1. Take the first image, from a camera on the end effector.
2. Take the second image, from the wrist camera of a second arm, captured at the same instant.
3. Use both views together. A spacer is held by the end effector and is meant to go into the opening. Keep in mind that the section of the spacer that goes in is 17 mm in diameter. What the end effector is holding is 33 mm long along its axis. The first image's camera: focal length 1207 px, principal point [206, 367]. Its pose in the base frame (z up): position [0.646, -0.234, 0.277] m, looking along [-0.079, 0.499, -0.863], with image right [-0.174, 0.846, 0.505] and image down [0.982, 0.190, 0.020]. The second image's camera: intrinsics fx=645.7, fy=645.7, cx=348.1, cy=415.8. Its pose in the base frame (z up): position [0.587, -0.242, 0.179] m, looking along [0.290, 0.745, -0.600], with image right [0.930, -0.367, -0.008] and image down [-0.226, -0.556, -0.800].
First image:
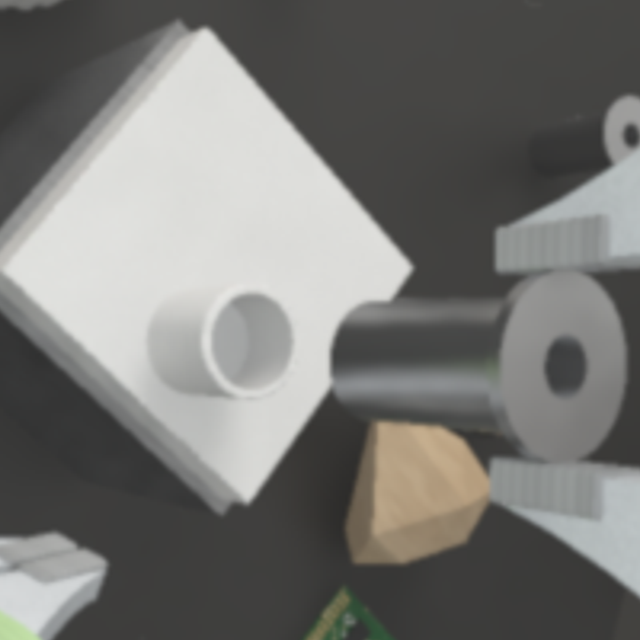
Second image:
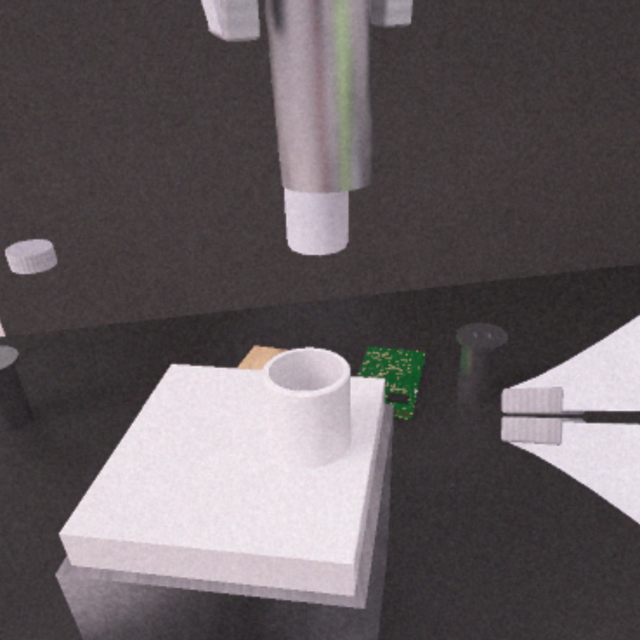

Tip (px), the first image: [374, 361]
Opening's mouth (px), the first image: [253, 341]
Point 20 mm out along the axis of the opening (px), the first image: [320, 341]
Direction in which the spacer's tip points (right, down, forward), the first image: [-0.57, -0.03, 0.82]
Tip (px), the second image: [328, 181]
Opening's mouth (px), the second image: [306, 370]
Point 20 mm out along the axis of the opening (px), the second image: [301, 289]
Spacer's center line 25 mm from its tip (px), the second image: [318, 20]
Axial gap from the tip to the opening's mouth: 43.9 mm
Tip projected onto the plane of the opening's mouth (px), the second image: [333, 382]
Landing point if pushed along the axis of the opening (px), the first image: [215, 357]
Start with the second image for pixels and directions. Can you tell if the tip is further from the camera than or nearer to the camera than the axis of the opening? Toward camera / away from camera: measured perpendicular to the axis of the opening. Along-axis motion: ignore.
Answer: Nearer
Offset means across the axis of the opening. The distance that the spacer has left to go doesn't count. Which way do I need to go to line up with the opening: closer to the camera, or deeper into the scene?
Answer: Deeper into the scene.
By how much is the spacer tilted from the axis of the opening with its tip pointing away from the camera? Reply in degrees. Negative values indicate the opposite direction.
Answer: -4.2
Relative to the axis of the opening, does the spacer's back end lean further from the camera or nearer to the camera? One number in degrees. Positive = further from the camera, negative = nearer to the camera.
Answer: +4.2
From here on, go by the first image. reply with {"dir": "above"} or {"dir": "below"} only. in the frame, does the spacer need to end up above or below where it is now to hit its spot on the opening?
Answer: {"dir": "above"}
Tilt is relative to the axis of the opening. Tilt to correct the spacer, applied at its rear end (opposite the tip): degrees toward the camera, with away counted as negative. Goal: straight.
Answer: 4.6°
